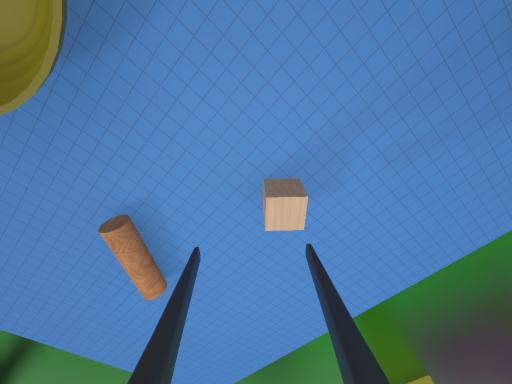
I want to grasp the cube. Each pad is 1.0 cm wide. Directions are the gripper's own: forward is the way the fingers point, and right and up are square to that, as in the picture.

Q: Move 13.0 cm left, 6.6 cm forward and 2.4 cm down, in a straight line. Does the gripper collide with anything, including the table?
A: Yes

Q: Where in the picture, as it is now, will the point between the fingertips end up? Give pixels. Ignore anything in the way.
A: [101, 222]
